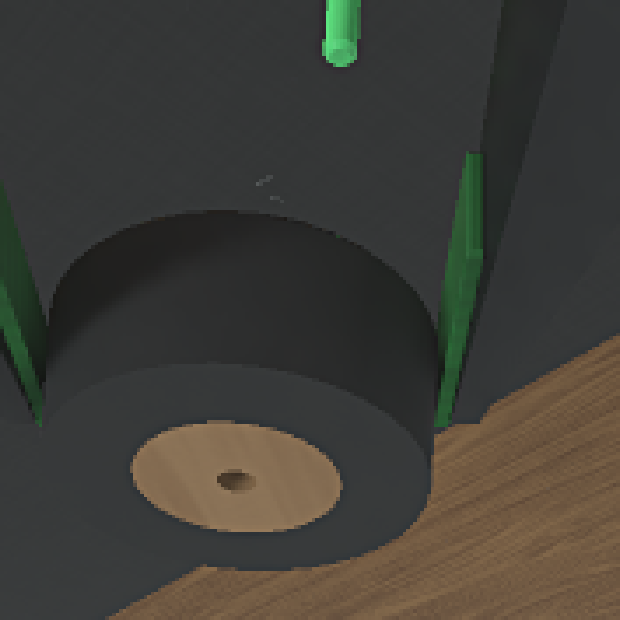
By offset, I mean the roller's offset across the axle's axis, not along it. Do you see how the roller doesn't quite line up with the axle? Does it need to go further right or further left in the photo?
It needs to go further right.
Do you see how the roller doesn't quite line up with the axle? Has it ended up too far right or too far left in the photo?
It's ended up too far left.
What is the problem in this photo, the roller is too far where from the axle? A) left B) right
A
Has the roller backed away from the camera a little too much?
Yes
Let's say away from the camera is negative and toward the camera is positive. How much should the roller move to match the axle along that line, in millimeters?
+3.4 mm
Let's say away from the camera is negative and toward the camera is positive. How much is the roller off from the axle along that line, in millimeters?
-3.4 mm
